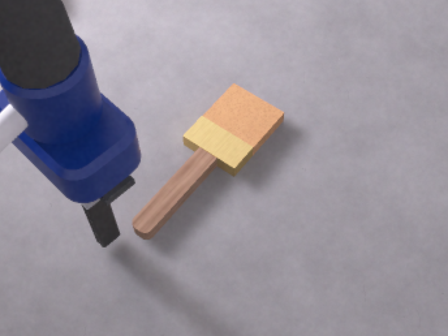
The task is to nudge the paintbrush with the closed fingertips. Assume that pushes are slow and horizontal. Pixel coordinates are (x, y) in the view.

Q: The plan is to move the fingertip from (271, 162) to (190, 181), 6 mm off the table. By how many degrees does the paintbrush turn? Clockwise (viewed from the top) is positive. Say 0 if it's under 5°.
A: 18

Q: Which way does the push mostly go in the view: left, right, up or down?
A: left
